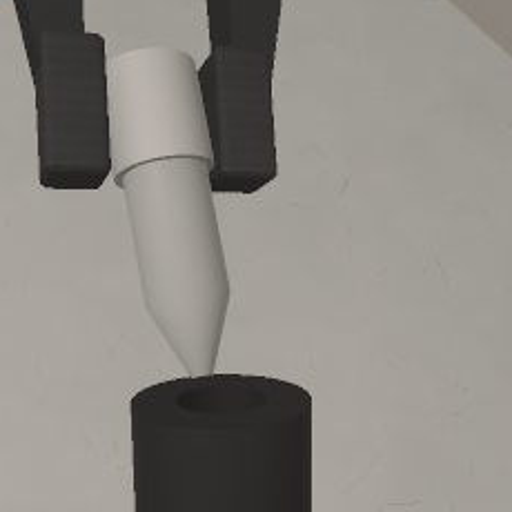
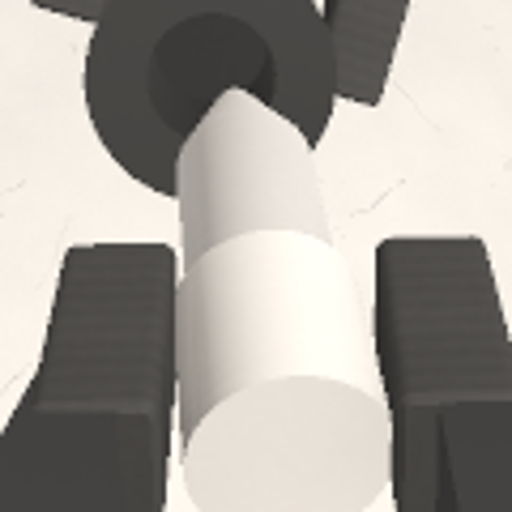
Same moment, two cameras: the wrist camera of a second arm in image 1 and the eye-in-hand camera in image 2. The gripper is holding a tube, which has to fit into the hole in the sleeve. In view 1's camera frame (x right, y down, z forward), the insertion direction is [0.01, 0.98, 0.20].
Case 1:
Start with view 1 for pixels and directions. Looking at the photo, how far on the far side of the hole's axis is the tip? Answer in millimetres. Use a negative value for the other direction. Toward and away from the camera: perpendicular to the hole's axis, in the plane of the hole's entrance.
0.9
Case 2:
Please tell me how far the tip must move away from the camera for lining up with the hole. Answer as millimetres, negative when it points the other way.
-0.9
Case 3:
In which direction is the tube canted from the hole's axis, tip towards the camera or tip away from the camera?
Towards
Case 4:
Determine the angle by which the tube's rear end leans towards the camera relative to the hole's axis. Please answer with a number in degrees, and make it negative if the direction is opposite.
-18.4
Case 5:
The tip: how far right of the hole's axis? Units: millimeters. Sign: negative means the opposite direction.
-2.2
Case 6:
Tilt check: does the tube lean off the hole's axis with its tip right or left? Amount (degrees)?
Right, 9.4°
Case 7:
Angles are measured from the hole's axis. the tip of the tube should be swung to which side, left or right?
left
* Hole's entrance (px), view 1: [221, 398]
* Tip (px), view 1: [202, 376]
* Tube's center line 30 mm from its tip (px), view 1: [156, 131]
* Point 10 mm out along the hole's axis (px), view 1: [219, 313]
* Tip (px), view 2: [234, 102]
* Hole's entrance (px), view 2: [211, 77]
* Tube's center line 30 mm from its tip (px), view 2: [276, 366]
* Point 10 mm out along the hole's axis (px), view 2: [212, 103]
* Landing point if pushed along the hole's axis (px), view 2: [233, 95]
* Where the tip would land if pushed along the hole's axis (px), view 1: [202, 396]
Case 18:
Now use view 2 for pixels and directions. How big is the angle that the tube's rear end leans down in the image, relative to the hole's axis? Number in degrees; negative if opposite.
20.2
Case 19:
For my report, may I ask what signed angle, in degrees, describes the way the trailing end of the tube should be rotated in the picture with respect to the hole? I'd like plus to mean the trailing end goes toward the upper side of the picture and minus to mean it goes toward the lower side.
+20.2°
